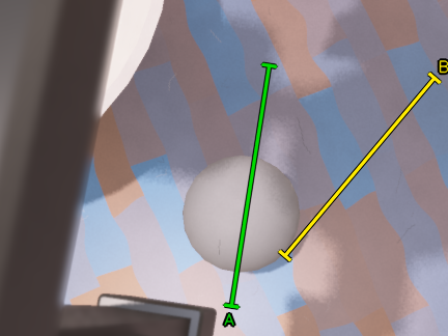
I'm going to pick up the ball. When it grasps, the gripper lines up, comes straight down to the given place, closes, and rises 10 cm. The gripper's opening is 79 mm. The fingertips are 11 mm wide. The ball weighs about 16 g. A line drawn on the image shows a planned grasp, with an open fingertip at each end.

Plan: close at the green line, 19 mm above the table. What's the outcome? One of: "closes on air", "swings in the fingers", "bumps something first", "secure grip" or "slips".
secure grip
